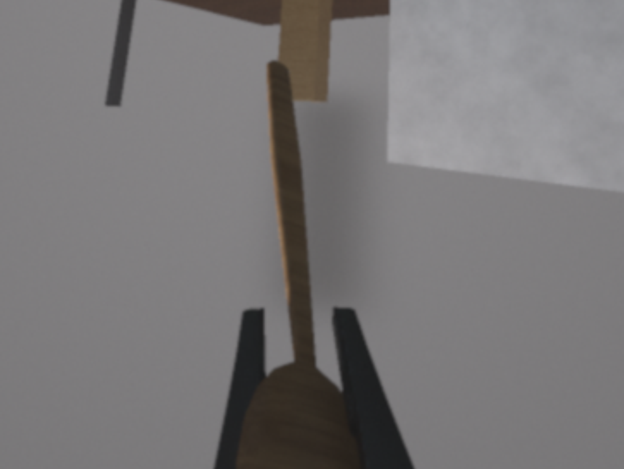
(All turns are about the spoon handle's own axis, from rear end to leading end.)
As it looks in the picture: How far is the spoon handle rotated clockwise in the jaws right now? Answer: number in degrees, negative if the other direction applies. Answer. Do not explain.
26

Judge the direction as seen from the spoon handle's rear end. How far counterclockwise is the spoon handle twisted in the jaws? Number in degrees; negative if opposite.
-26

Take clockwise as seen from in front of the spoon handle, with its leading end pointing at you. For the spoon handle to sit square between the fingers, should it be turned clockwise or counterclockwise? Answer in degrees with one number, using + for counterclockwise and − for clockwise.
-26

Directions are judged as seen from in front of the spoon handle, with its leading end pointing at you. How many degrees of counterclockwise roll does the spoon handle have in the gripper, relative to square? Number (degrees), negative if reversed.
26
